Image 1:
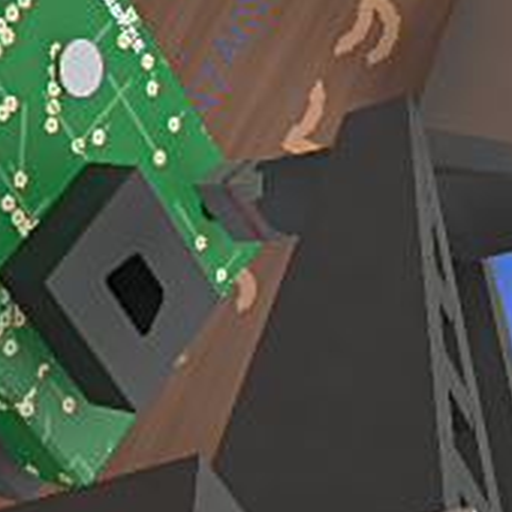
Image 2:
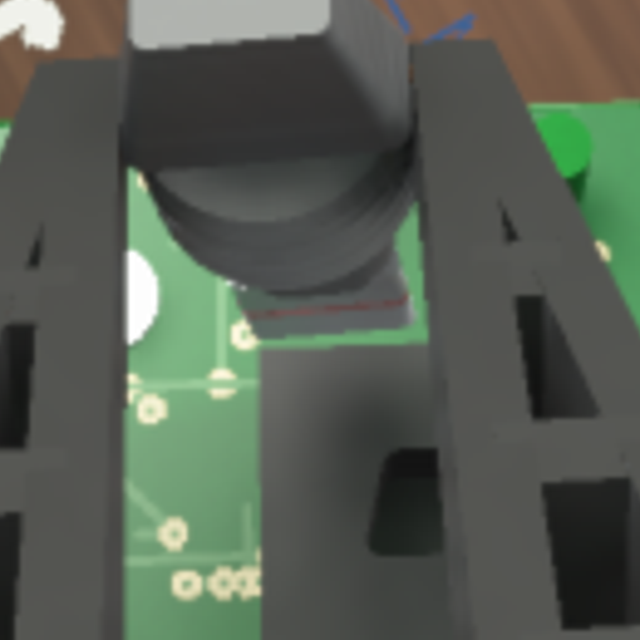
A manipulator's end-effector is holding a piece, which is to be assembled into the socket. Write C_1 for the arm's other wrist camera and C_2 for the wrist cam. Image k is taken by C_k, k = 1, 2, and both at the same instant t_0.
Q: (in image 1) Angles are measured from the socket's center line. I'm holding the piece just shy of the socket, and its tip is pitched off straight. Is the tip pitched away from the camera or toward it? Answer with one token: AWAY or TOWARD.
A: AWAY
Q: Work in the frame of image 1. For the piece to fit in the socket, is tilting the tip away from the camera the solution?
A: No
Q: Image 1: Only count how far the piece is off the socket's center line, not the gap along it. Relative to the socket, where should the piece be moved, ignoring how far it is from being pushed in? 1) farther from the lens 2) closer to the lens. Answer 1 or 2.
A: 2
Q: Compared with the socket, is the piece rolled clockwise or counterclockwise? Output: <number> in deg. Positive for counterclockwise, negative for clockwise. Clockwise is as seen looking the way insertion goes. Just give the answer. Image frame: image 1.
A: 1
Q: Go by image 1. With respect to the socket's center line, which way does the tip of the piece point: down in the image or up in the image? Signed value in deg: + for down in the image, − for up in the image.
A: 4
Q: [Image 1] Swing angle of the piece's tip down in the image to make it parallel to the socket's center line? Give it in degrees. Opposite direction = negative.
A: -4
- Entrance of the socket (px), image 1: (138, 291)
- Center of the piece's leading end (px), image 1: (224, 197)
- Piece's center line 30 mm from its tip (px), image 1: (428, 195)
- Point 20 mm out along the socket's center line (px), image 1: (267, 311)
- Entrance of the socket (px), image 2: (450, 500)
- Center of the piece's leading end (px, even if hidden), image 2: (331, 287)
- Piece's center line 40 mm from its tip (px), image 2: (244, 41)
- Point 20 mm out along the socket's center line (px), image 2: (462, 414)
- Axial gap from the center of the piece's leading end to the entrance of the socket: 11 mm
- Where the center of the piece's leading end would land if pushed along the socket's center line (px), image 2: (331, 337)
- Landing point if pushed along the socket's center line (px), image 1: (157, 190)
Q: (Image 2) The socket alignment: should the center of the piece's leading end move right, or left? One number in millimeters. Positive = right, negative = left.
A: 7
